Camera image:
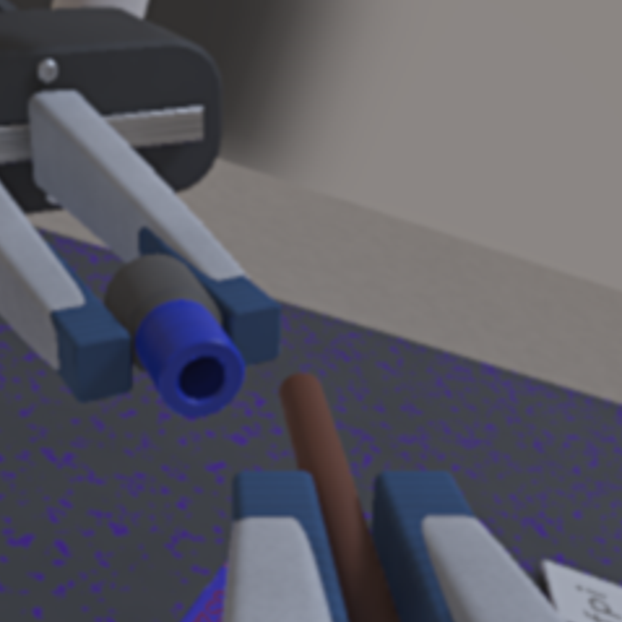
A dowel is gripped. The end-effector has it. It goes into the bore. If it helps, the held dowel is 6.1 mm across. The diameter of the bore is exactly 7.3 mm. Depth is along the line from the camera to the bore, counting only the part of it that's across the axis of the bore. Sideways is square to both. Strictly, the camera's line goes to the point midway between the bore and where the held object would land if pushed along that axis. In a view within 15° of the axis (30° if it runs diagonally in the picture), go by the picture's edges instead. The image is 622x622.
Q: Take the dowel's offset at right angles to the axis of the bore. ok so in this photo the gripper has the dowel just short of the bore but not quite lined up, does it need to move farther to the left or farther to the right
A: farther to the left
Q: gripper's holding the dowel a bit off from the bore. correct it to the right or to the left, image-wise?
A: to the left
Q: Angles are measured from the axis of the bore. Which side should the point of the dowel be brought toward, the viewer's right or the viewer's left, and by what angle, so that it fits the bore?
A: The viewer's left, 11.8°
